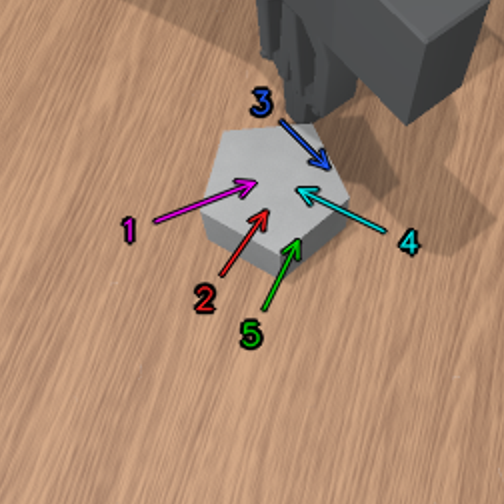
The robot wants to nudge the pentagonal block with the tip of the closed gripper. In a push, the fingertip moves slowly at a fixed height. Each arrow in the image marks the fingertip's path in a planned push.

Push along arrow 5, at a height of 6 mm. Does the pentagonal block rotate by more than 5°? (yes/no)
yes
